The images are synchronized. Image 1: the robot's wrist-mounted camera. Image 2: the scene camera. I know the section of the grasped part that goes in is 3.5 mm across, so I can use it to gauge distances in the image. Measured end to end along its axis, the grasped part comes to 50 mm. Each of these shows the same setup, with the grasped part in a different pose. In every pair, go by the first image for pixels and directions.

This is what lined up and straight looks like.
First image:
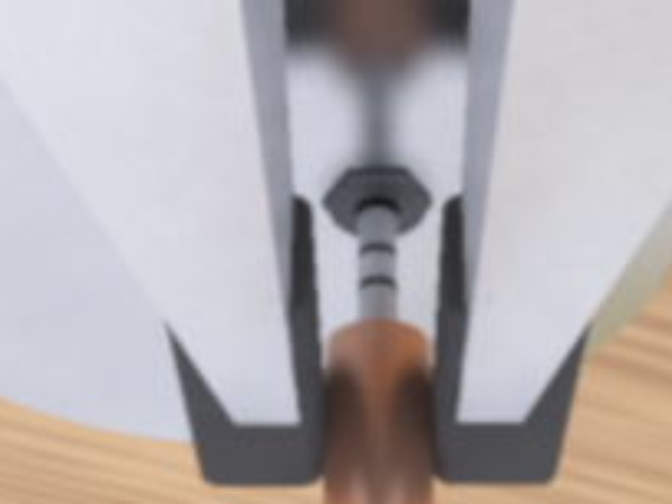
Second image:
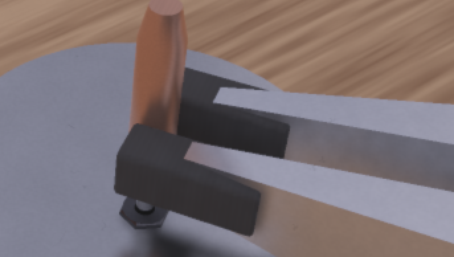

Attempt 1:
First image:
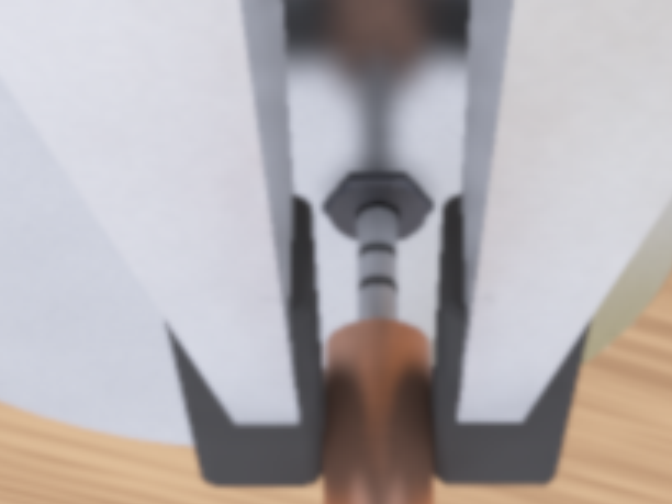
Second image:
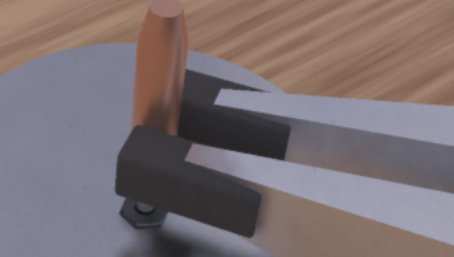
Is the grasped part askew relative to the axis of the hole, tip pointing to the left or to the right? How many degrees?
0°

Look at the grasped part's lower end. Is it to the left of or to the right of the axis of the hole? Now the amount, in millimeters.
Left, 0.1 mm

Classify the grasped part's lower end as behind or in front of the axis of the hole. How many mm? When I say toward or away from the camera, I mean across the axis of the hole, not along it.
In front, 0.1 mm

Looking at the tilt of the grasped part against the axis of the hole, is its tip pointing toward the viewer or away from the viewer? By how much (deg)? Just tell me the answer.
0°
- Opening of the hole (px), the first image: [378, 214]
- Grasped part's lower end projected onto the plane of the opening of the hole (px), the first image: [377, 213]

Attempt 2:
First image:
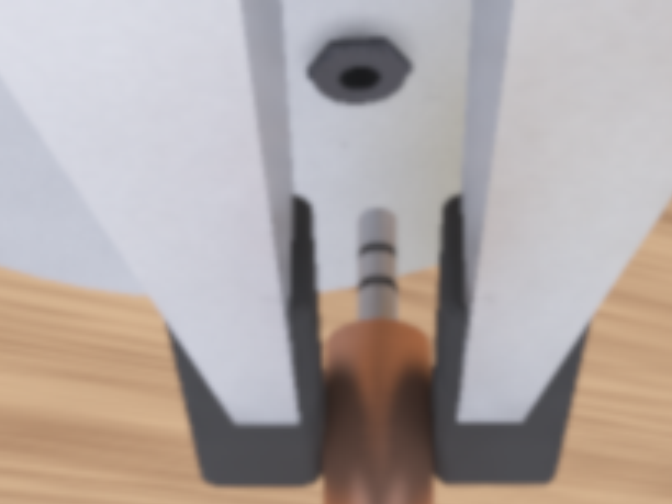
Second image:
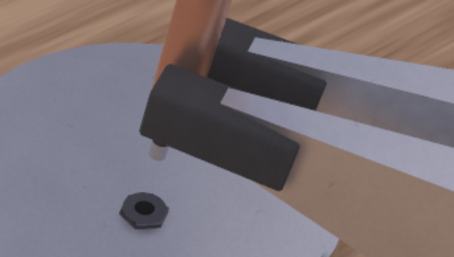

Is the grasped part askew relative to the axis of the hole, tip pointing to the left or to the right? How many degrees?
Right, 3°

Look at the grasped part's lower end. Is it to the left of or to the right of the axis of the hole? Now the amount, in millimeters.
Right, 0.8 mm

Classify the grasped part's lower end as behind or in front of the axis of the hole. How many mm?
In front, 1.5 mm

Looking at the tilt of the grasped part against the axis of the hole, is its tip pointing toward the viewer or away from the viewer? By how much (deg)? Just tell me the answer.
Away, 7°
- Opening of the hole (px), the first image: [359, 78]
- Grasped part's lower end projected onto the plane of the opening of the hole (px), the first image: [367, 68]

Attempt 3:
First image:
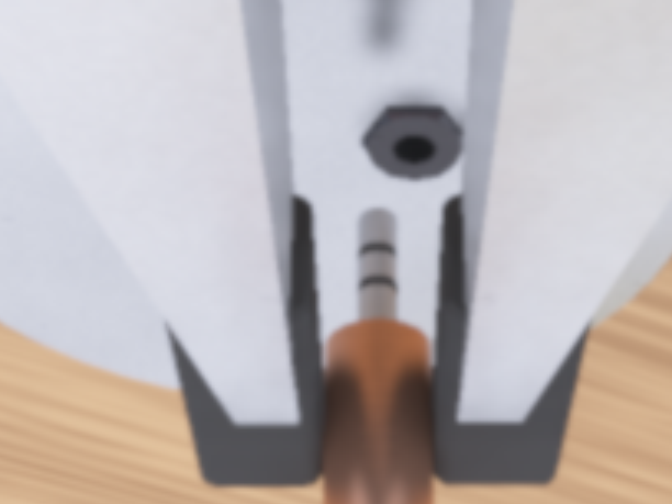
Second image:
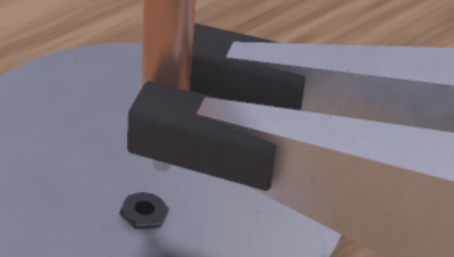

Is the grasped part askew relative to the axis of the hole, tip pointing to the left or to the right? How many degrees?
Left, 2°

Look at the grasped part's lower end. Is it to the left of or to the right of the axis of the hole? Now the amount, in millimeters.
Left, 3.3 mm

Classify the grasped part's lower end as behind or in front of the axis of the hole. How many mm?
In front, 1.7 mm

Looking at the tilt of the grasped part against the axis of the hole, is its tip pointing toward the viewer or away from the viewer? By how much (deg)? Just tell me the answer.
Toward, 2°
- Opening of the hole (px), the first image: [414, 149]
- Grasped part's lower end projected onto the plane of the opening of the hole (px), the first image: [379, 136]

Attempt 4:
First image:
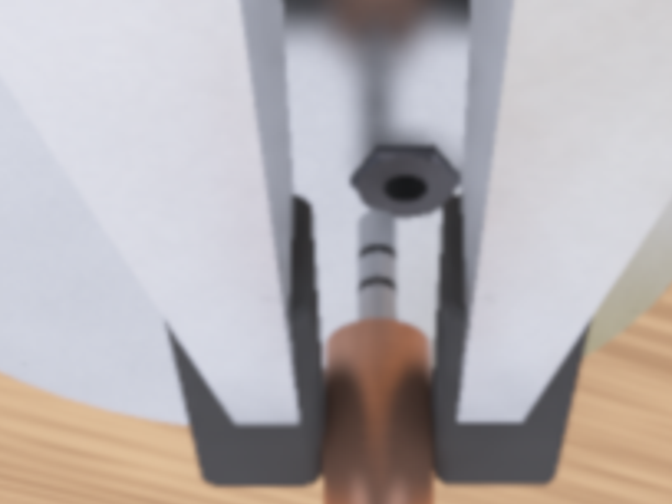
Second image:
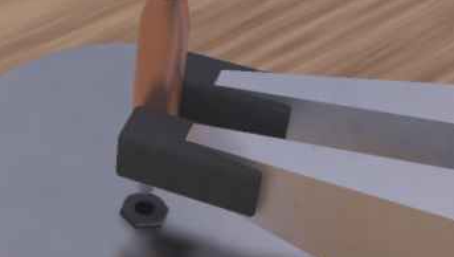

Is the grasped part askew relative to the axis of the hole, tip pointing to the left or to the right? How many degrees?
0°

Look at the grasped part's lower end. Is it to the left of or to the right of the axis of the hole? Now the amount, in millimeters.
Left, 2.6 mm

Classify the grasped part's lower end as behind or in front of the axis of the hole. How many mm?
Behind, 1.0 mm

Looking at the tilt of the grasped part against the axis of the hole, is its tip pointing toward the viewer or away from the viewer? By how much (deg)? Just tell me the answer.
Away, 1°
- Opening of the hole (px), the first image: [405, 188]
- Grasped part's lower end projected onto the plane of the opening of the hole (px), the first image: [377, 195]
